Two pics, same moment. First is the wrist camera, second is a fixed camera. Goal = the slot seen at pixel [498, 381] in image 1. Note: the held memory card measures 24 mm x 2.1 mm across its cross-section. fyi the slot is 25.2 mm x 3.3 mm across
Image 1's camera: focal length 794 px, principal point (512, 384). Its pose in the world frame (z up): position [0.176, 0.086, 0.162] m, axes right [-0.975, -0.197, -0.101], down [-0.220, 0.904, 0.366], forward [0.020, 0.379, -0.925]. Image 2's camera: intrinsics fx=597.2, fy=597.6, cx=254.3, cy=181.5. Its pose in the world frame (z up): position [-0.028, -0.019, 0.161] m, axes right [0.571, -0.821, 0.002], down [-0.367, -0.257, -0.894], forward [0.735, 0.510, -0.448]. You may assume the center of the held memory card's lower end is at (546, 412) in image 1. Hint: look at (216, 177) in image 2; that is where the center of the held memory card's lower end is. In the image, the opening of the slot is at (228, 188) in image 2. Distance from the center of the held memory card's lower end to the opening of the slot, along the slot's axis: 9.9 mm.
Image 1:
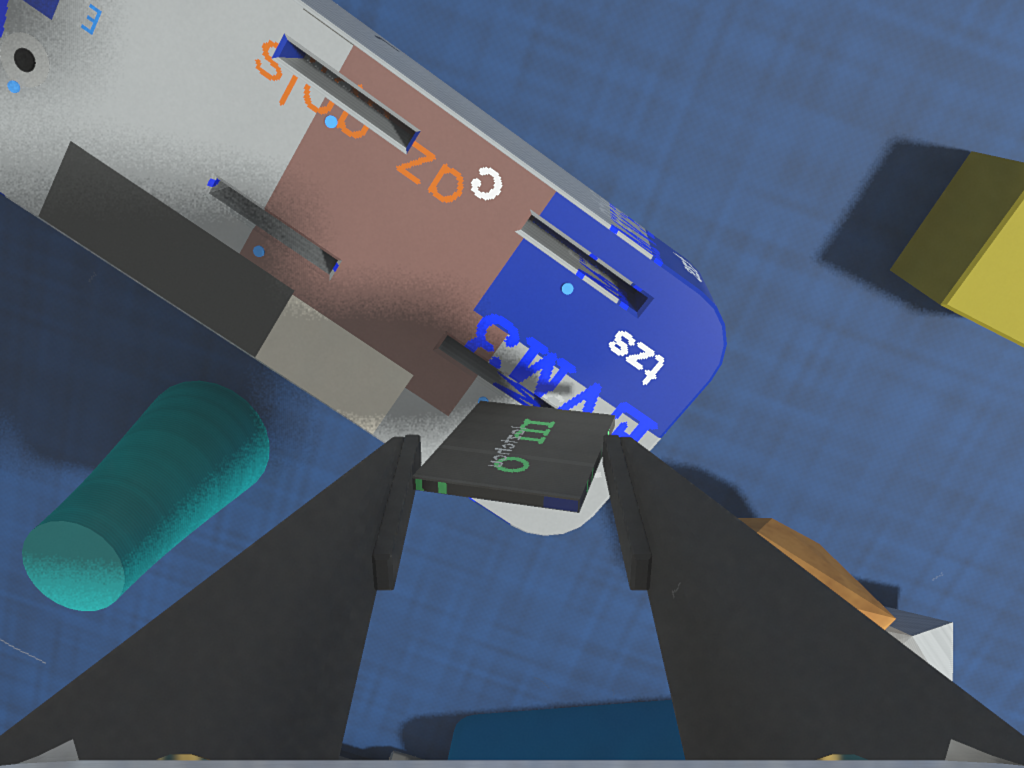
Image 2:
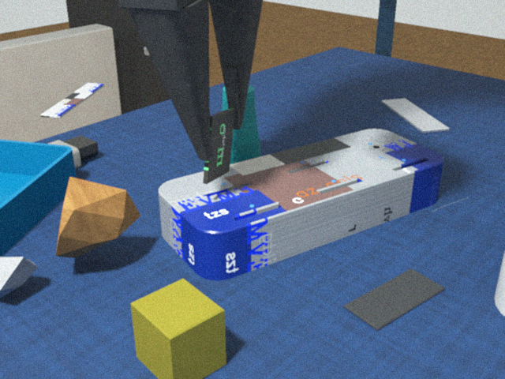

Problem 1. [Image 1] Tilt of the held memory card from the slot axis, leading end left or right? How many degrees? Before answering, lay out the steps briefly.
Leading end at (546, 412)
30 mm back along its center line: (497, 488)
If it were straight, that would be at (533, 499)
The difference has a component of 37.4 px left
At about 7.19 px/mm, that's 37.4 / 7.19 = 5.2 mm
Its tail end leans asin(5.2 / 30) = 10° that way, so its leading end points right
Final answer: Right, 10°

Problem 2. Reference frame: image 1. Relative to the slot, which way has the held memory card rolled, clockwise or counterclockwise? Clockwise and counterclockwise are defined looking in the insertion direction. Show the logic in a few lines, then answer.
Across its leading end, its midline runs from (480, 405) to (615, 420)
Matched to the slot, that would run from (492, 370) to (601, 455)
So it's rolled about 34° counterclockwise
Final answer: Counterclockwise

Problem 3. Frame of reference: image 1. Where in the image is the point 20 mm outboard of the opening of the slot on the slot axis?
(484, 425)

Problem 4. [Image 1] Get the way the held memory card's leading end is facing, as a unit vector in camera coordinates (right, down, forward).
[0.27, -0.32, 0.91]

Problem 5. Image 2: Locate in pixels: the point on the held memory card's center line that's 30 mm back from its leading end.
(221, 116)

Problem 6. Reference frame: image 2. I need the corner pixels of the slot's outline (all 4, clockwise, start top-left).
(204, 193), (248, 181), (252, 183), (207, 195)

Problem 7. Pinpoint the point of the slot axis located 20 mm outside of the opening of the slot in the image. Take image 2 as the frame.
(228, 151)

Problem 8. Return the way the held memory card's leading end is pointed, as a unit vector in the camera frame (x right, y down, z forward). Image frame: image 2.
[-0.10, 0.94, 0.32]

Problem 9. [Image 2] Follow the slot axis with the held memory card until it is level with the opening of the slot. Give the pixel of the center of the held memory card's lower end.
(217, 196)

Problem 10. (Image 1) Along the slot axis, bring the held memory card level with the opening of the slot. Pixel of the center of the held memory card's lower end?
(549, 391)
